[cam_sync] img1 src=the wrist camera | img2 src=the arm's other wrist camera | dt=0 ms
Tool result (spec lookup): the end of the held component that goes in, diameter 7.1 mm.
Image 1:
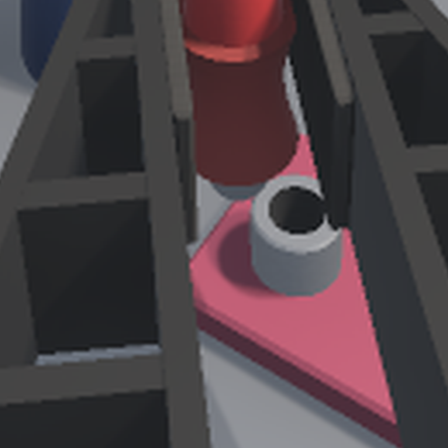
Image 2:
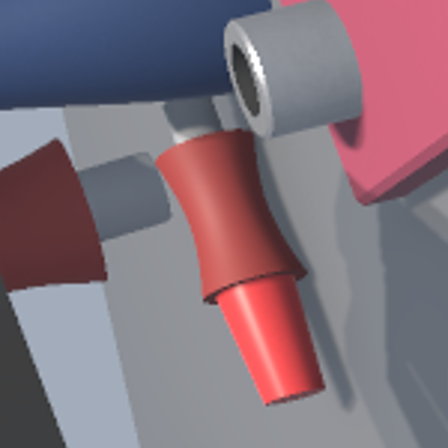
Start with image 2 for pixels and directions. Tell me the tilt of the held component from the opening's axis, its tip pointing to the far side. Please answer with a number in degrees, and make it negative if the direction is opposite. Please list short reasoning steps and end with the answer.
If it were straight, the held component would be seen about 81° from end-on
It's seen about 80° from end-on
Its tail end leans 81 - 80 = 1° to the near side, so its tip points to the far side
Answer: 1
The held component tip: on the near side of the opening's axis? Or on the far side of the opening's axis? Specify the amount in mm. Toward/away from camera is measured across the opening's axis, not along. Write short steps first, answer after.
Image 2: tip at (157, 185), opening at (244, 80)
Image 1: tip at (238, 176), opening at (297, 210)
Let g be the gap along the axis, d the offset away from image 2's camera, and s the offset downward in image 2
s ≈ 7.7 mm
In image 2 it looks 10.8 mm out along the axis: 0.97 g + 0.22 d - 0.01 s = 10.8
In image 1 it looks -7.1 mm across the axis (right is positive): -0.79 d - 0.61 s = -7.1
Solving: g = 10.5 mm, d = 3.0 mm
Answer: far side, 3.0 mm
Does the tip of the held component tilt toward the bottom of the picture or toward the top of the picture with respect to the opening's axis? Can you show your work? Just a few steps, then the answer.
Tip at (157, 185)
10 mm back along its center line: (60, 215)
If it were straight, that would be at (58, 210)
The difference has a component of 5.2 px toward the bottom of the picture
At about 10.42 px/mm, that's 5.2 / 10.42 = 0.5 mm
Its tail end leans asin(0.5 / 10) = 3° that way, so its tip points toward the top of the picture
Answer: up
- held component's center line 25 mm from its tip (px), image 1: (233, 31)
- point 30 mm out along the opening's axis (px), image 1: (300, 34)
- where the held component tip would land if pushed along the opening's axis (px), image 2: (262, 159)
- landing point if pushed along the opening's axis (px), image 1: (239, 234)
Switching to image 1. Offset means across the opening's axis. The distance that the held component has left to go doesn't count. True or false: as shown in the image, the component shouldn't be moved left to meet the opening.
True
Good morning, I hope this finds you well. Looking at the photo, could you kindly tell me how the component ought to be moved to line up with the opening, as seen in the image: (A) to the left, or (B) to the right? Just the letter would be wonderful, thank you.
B
